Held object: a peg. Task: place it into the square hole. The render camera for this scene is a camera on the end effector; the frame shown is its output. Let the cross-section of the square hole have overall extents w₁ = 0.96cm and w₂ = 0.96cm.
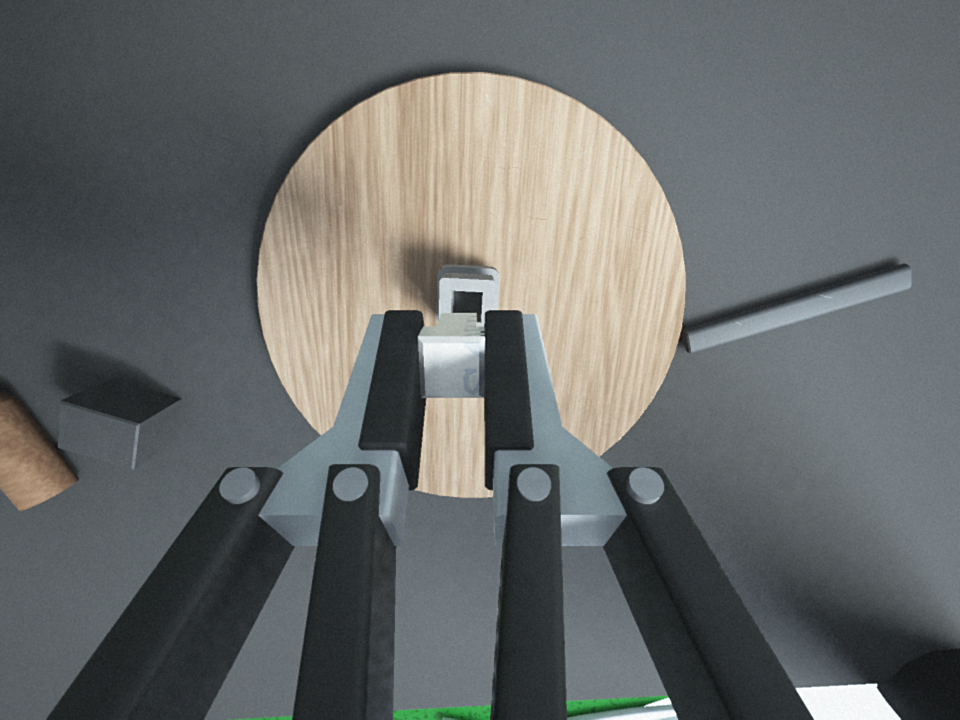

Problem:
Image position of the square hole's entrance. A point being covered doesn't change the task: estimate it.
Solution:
(466, 306)
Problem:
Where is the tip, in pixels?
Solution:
(459, 329)
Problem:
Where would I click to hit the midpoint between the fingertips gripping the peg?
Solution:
(455, 338)
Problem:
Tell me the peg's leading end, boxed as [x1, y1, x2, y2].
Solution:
[441, 312, 476, 346]
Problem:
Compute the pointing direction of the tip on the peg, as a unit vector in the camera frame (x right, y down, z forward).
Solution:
[0.00, -0.31, 0.95]
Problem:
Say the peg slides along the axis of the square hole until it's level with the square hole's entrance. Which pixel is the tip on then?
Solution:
(463, 307)
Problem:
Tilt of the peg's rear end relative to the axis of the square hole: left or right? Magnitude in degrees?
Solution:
0°
